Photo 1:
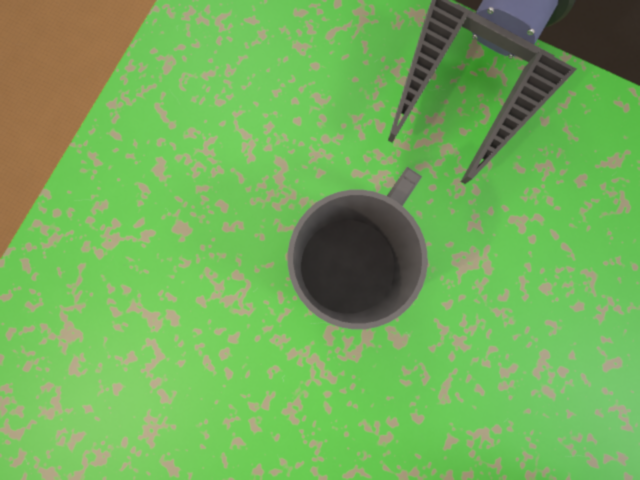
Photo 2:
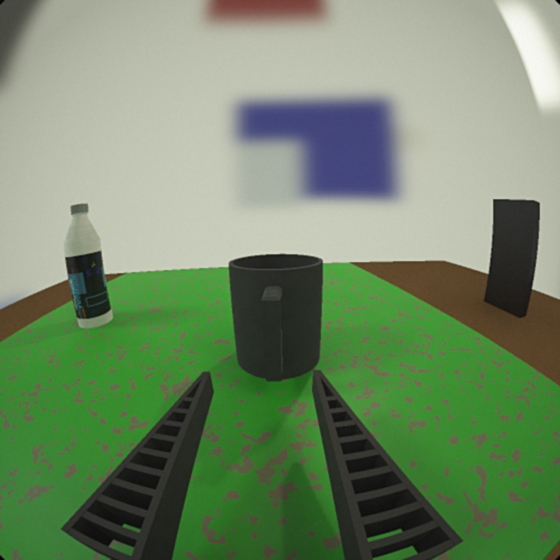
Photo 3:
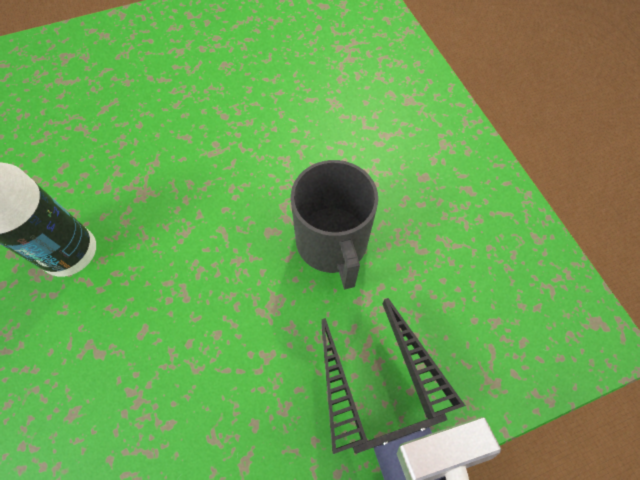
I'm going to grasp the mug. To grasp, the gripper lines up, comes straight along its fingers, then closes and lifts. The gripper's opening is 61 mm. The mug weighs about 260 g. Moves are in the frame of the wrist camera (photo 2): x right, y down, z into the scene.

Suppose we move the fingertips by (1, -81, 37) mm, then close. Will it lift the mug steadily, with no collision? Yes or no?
No

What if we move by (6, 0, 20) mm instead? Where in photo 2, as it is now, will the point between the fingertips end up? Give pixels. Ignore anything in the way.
(272, 371)

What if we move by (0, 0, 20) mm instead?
(263, 371)

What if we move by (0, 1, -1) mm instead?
(261, 385)

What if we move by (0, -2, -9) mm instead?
(260, 386)
